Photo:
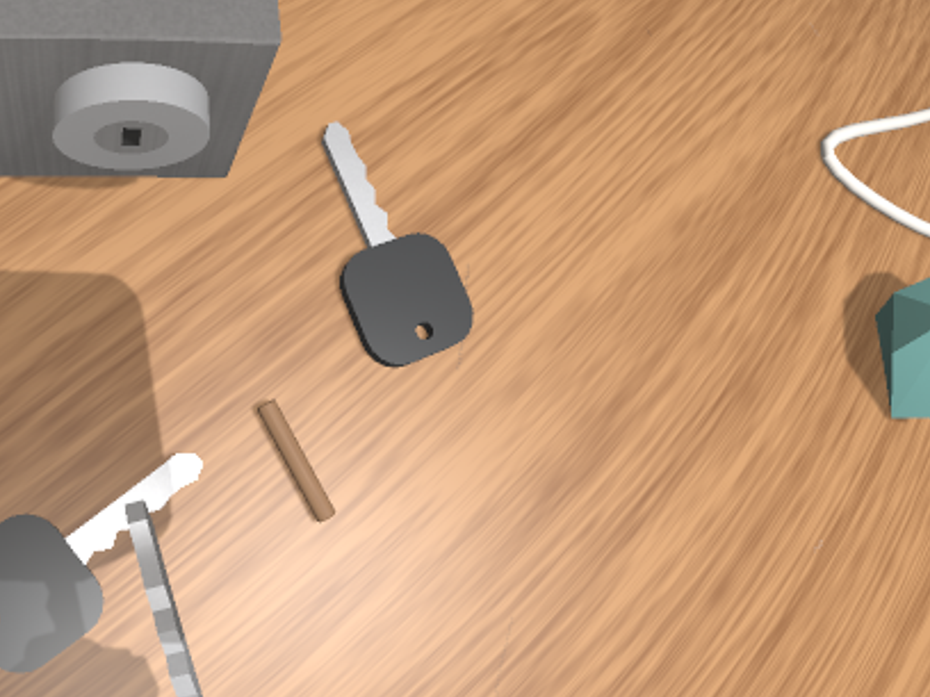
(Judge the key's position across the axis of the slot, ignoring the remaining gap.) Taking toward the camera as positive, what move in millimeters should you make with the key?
-14.6 mm
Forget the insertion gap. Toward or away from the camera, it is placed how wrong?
Too much toward the camera
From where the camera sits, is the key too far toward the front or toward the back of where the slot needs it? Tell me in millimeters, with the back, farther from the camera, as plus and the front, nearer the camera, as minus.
-14.6 mm
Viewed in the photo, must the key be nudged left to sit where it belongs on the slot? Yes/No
No
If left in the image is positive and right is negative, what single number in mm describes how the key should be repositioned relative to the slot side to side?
-1.2 mm
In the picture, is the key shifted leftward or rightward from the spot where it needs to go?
It's shifted leftward.
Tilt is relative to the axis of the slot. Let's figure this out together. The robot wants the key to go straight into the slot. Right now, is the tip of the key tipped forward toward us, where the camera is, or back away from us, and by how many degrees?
Back away from us, 9 degrees.
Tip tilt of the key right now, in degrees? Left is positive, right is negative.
+11°
